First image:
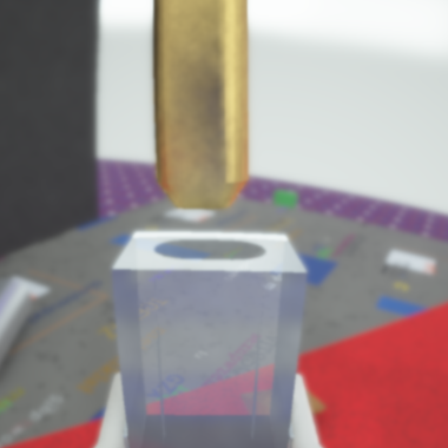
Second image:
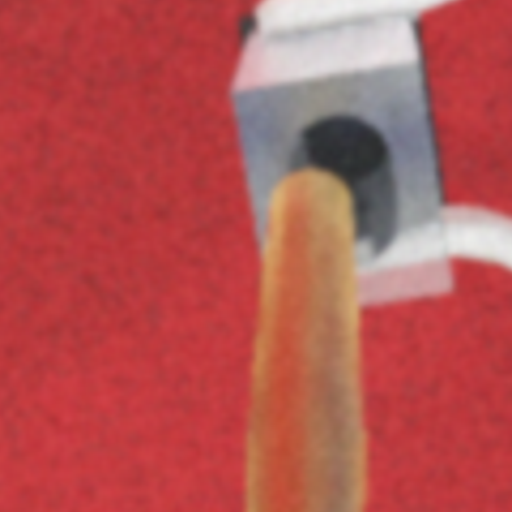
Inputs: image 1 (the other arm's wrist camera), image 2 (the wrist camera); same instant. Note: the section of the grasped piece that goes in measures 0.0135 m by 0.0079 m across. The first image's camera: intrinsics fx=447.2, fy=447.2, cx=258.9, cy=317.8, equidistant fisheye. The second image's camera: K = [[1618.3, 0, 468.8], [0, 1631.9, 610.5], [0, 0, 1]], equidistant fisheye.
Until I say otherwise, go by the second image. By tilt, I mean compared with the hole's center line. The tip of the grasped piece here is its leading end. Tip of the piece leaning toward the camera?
Yes
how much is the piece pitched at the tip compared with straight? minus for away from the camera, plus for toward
+3°
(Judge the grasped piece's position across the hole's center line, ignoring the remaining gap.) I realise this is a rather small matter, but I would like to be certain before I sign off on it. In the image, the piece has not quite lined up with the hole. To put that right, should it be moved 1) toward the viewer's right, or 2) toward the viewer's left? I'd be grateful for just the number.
1
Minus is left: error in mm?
-3 mm
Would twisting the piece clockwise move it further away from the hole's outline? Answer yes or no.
Yes
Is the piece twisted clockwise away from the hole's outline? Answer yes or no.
Yes
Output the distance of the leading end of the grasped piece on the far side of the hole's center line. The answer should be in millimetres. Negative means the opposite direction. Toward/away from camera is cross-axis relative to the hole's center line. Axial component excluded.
+2
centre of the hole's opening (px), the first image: [210, 248]
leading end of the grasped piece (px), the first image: [203, 206]
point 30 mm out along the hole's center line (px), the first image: [219, 33]
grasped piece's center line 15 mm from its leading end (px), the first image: [200, 103]
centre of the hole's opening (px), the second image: [344, 192]
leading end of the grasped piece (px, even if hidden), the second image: [310, 223]
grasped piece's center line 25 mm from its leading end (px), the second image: [308, 323]
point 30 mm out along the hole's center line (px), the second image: [345, 284]
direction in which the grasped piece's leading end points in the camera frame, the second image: [-0.08, -0.54, 0.84]
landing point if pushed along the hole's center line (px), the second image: [311, 209]
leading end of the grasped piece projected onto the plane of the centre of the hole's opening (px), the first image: [202, 242]
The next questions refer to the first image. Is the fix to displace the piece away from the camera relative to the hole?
No
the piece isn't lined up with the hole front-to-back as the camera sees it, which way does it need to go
forward, toward the camera
